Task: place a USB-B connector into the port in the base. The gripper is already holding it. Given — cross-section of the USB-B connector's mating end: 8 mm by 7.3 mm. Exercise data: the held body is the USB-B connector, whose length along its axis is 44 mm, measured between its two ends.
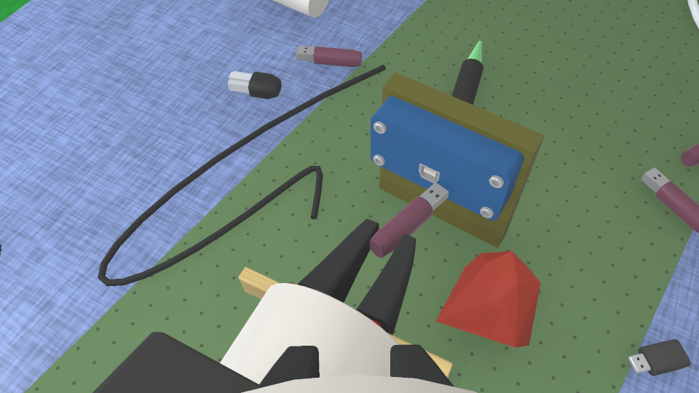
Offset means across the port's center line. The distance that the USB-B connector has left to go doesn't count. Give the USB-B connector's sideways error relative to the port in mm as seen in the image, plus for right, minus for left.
+9.6 mm
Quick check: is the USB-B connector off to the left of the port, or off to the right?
It's off to the right.
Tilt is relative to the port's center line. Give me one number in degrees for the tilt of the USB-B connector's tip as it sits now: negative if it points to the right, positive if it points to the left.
-12°
